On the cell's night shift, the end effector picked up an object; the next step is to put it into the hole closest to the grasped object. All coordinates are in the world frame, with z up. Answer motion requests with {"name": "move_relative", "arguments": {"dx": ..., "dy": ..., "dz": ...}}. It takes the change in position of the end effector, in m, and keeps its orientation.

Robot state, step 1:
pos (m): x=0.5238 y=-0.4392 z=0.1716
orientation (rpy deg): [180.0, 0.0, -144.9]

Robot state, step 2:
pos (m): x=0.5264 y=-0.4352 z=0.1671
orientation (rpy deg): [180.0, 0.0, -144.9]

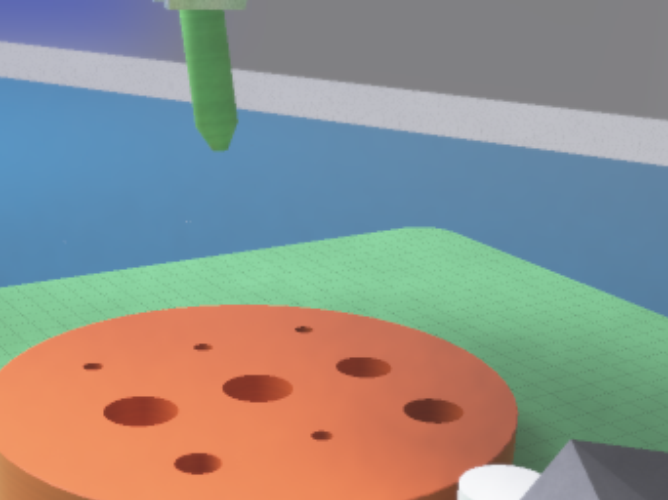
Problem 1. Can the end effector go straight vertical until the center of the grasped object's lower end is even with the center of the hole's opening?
{"name": "move_relative", "arguments": {"dx": 0.0000, "dy": 0.0000, "dz": -0.0762}}

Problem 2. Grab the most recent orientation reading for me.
[180.0, 0.0, -144.9]
